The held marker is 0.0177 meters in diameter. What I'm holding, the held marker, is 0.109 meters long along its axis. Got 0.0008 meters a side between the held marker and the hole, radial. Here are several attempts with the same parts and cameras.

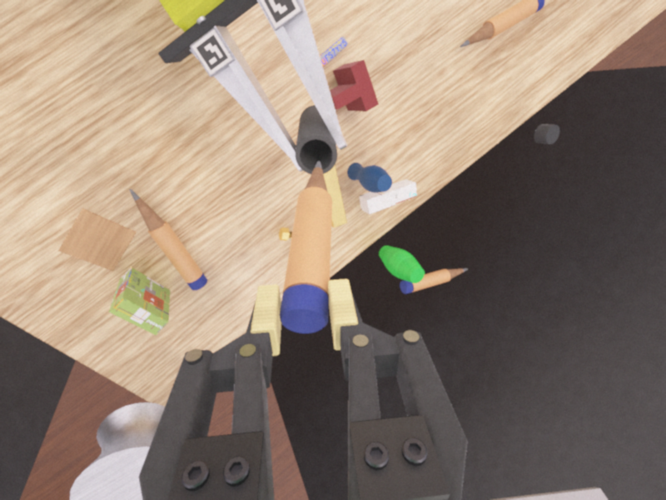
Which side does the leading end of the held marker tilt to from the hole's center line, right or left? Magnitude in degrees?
3.3° right

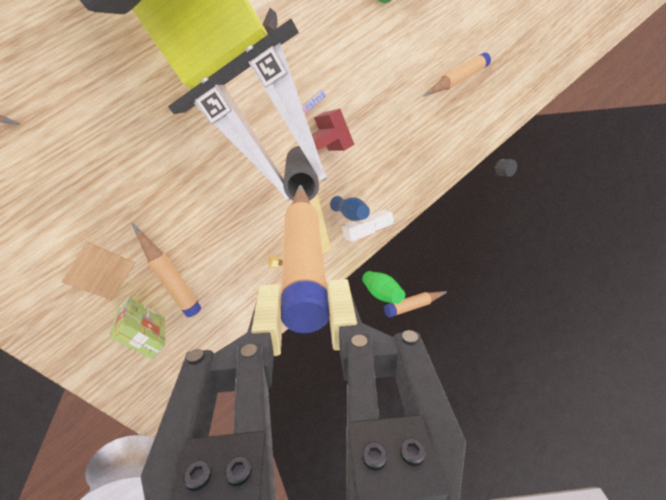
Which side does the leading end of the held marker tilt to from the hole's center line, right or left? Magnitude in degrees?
0.4° left

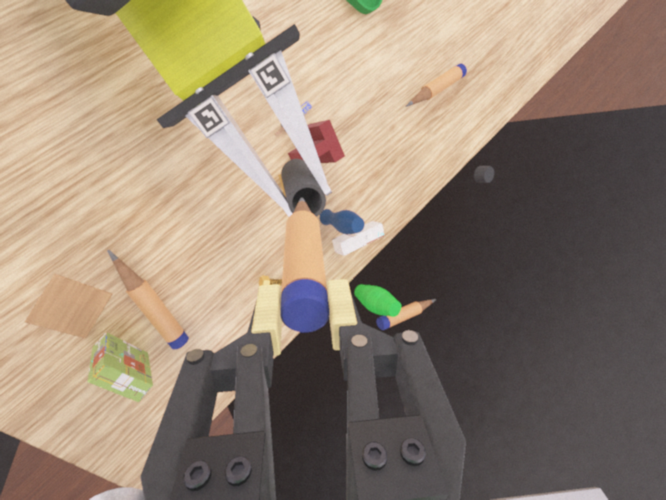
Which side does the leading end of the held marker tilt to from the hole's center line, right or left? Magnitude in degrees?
6.7° right

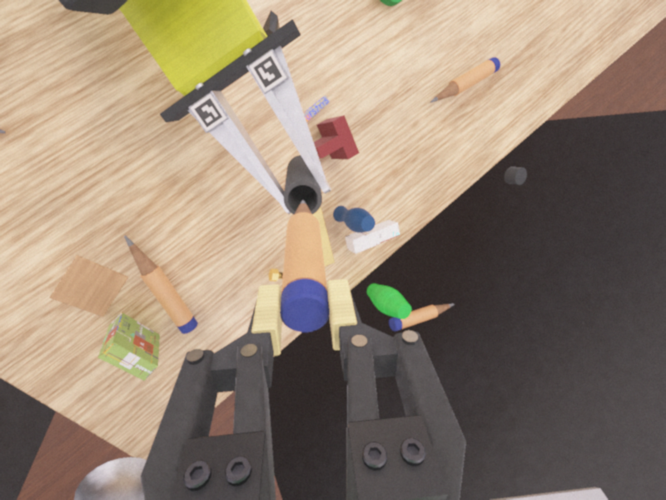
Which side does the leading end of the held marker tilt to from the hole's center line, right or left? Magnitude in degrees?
0.0°

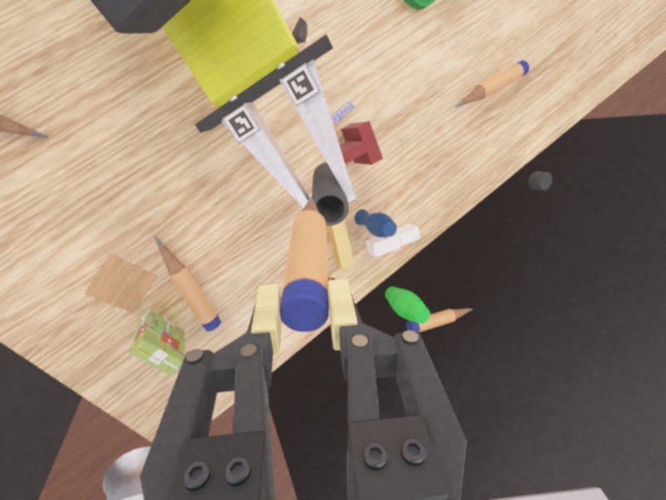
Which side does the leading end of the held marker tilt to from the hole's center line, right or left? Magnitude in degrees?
0.0°

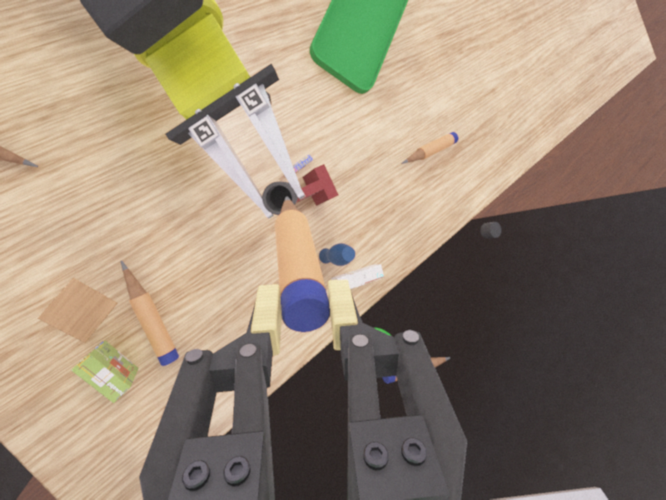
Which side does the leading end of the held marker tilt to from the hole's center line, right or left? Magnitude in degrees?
6.3° left

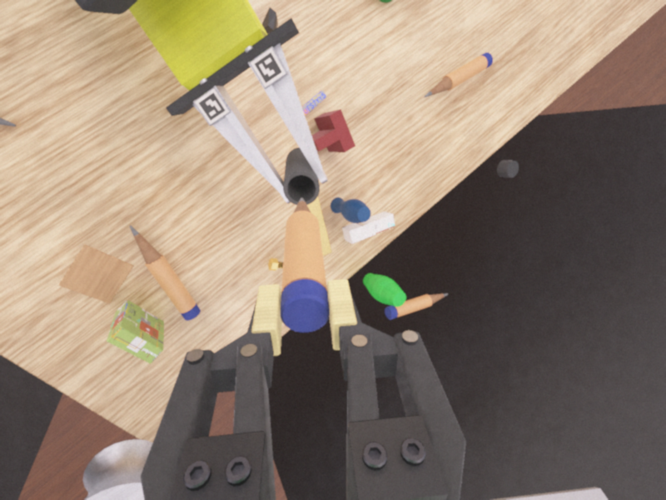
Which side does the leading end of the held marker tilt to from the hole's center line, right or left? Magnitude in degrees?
0.0°

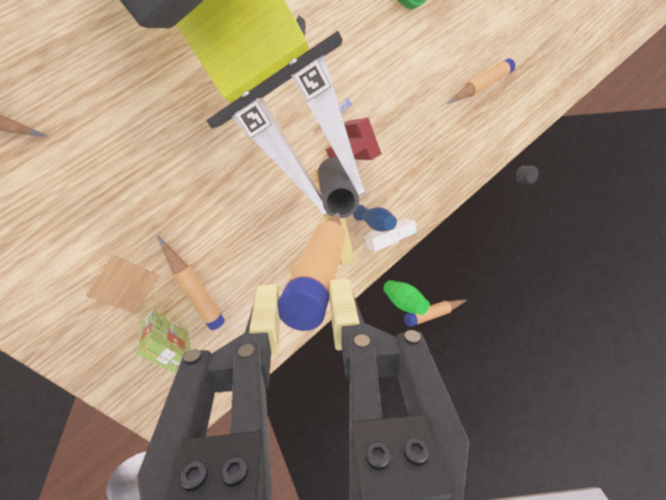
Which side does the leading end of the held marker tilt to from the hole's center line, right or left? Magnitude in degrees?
11.0° right
